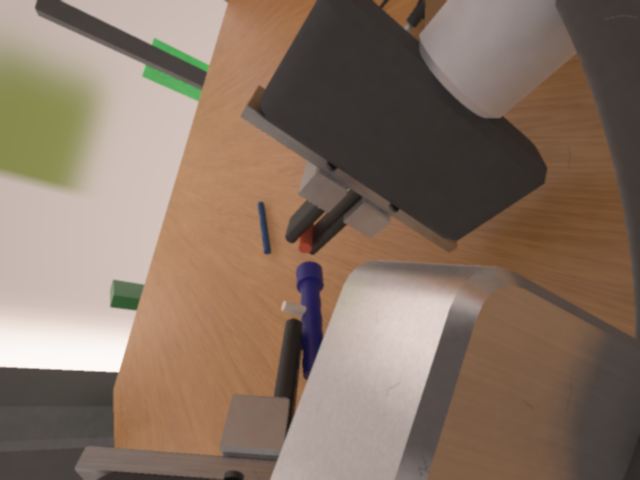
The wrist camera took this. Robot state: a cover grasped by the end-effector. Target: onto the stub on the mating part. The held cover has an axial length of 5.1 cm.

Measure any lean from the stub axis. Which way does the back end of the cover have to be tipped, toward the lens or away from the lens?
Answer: Toward the lens

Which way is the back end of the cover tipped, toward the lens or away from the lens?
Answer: Away from the lens

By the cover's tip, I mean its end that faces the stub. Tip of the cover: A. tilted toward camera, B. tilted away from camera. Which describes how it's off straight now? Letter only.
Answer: A

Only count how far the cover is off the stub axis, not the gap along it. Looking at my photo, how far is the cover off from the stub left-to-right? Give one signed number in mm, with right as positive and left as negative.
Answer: +3.4 mm

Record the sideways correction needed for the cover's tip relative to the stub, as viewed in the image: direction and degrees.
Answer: Right, 6.6°

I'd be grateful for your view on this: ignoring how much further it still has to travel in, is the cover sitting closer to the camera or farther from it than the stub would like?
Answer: closer
